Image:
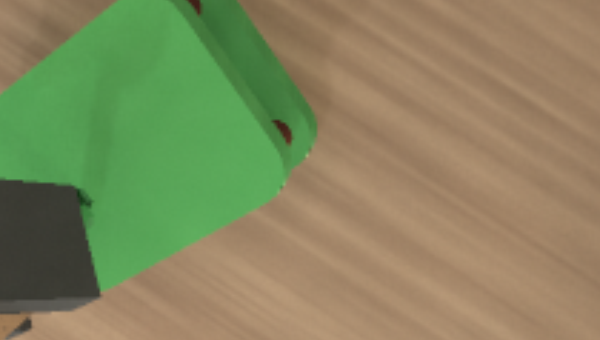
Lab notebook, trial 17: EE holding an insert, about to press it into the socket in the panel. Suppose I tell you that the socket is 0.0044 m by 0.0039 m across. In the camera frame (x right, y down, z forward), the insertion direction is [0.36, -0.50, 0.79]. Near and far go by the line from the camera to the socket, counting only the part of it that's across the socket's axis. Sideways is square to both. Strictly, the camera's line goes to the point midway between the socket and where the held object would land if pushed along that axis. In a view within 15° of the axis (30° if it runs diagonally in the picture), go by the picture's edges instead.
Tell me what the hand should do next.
Swing the insert's rear end 2° down in the image, pivoting on its tip. Twist it 8° clockwise, as seen from its rear end. Shift the insert 1.9 mm up in the image. Then push it straight in.
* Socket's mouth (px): (79, 200)
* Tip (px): (83, 215)
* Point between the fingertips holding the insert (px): (39, 265)
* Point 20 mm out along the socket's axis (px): (5, 267)
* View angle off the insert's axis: 43°
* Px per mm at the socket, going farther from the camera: 5.0
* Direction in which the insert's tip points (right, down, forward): [0.40, -0.48, 0.78]
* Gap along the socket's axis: 1.4 mm
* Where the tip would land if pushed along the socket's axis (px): (87, 210)
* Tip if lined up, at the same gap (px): (75, 204)
